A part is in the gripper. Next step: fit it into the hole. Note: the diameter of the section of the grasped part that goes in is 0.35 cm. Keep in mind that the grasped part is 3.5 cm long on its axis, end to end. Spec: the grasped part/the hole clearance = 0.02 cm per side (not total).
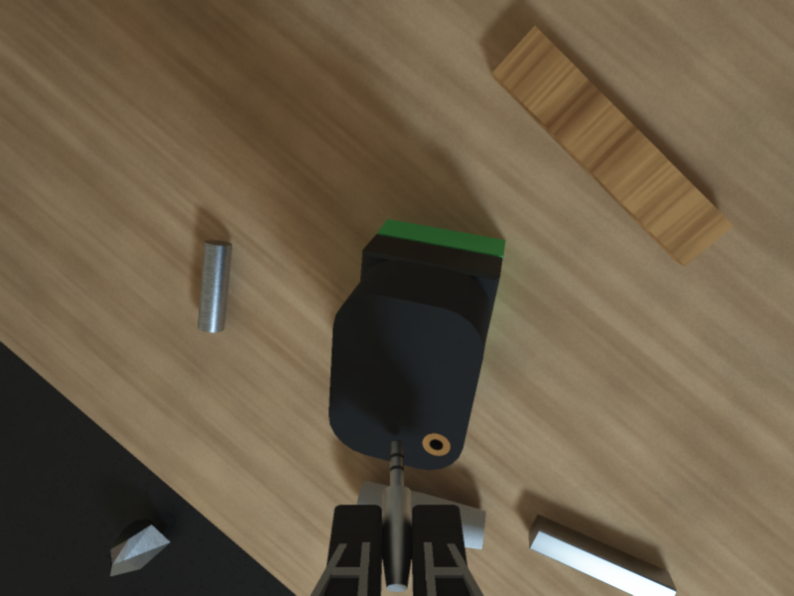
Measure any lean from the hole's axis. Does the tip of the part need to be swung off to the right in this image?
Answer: Yes.
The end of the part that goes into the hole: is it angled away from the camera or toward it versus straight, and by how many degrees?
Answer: Toward the camera, 12.8°
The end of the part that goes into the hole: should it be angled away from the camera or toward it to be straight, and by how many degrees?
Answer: Away from the camera, 12.8°
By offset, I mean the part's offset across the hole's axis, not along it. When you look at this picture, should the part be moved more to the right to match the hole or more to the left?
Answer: right
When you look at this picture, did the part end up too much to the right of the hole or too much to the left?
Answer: left
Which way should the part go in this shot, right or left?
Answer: It should go right.
